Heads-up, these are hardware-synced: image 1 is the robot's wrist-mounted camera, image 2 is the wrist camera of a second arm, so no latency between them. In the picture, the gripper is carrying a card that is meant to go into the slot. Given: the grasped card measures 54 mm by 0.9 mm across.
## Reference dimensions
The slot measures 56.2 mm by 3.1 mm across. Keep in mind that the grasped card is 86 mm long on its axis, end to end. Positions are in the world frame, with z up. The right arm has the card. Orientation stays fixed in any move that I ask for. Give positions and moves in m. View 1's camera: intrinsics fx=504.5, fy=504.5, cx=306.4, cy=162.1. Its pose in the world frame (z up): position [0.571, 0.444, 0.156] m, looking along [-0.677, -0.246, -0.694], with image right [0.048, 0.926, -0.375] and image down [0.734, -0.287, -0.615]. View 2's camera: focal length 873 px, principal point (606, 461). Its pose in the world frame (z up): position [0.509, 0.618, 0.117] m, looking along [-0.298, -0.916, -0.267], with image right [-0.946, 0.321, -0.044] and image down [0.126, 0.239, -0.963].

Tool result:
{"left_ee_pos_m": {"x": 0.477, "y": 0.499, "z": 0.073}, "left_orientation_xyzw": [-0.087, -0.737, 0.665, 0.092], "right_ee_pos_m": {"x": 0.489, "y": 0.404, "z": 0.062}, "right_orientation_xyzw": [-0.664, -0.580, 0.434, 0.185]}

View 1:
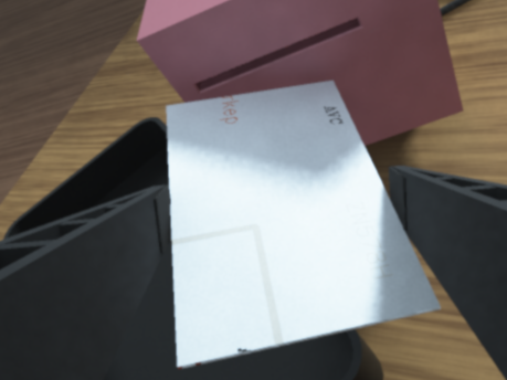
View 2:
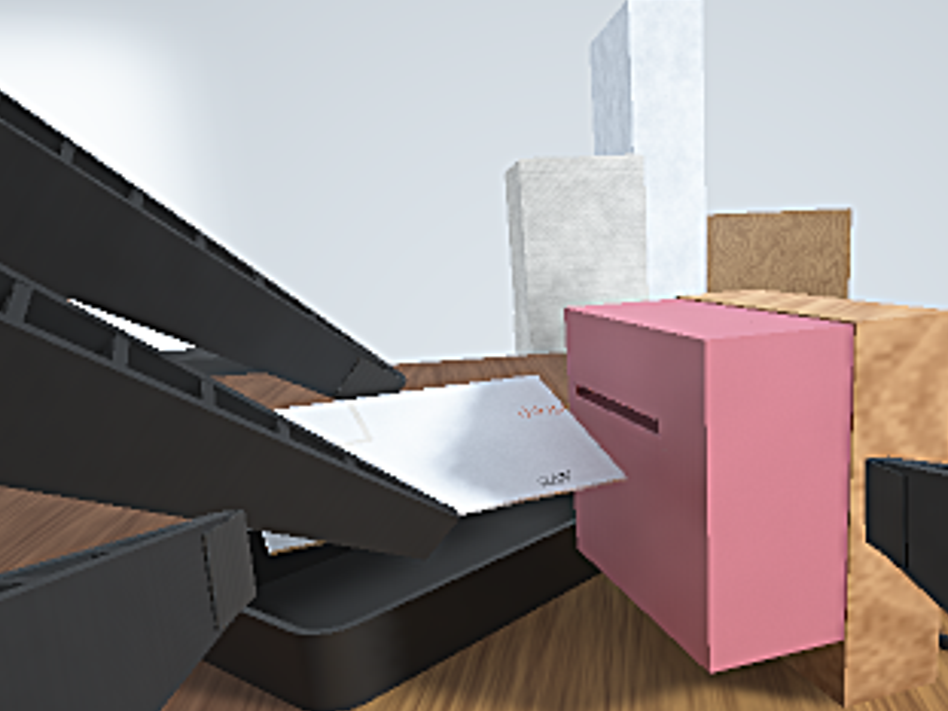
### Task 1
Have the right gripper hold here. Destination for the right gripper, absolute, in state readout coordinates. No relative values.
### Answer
{"x": 0.489, "y": 0.404, "z": 0.062}
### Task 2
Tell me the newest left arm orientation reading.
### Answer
[-0.087, -0.737, 0.665, 0.092]
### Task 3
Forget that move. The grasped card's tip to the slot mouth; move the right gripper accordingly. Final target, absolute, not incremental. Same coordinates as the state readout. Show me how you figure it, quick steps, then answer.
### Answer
Now at {"x": 0.489, "y": 0.404, "z": 0.062}
Move by {"x": -0.006, "y": 0.011, "z": 0.006}
x: 0.489 - 0.006 = 0.483
y: 0.404 + 0.011 = 0.415
z: 0.062 + 0.006 = 0.068
Answer: {"x": 0.483, "y": 0.415, "z": 0.068}
